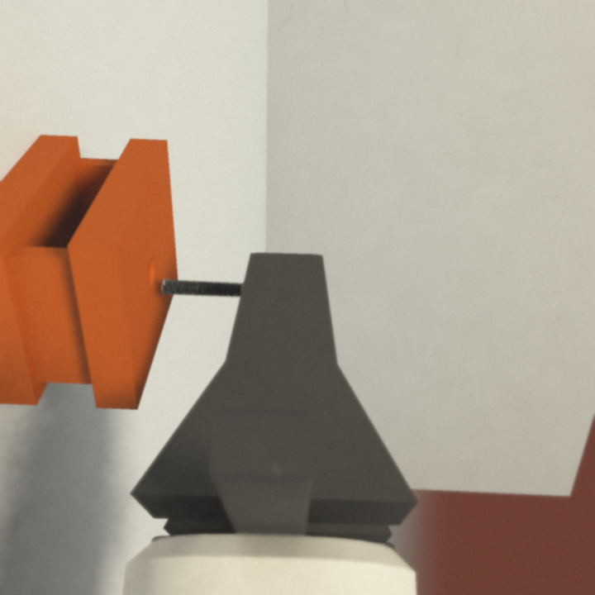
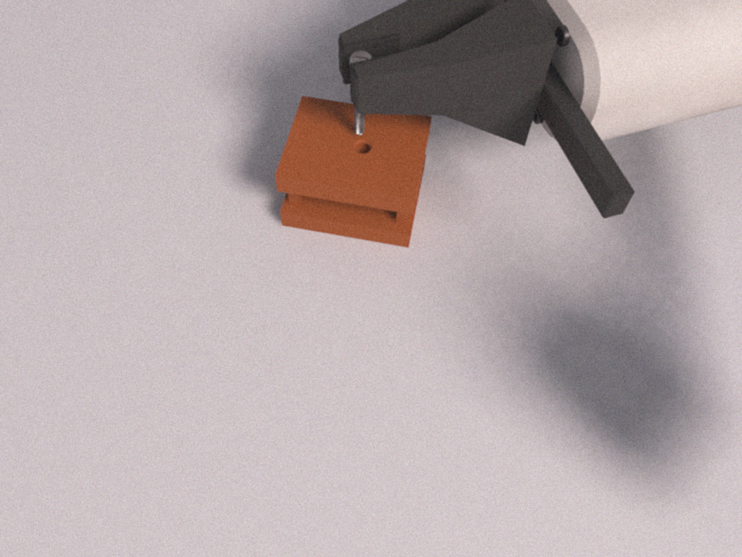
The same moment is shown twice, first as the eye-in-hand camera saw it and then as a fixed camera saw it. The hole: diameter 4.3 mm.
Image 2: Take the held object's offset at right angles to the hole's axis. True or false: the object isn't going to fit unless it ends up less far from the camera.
True

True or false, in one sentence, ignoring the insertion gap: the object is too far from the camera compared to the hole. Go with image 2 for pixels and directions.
True, it is too far from the camera.

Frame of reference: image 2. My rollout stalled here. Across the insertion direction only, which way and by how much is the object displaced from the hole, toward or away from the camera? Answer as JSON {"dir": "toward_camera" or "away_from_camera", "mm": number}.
{"dir": "away_from_camera", "mm": 4.5}

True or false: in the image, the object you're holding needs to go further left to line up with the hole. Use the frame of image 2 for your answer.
False

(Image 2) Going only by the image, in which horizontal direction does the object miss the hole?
Leftward
